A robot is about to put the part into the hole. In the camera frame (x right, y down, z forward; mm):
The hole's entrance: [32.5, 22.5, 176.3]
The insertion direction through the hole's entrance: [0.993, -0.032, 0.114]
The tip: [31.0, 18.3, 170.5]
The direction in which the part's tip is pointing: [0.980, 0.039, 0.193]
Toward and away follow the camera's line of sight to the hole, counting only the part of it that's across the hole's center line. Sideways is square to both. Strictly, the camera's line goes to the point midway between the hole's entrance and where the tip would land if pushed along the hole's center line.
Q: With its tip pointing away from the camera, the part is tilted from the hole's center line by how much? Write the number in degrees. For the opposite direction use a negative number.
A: +5

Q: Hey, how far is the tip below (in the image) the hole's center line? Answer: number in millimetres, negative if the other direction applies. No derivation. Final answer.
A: -3.5

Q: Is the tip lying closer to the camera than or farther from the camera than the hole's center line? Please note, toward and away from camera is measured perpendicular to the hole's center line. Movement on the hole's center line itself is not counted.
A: Closer

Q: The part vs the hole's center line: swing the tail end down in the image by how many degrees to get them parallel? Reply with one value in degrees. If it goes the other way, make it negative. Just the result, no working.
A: +3
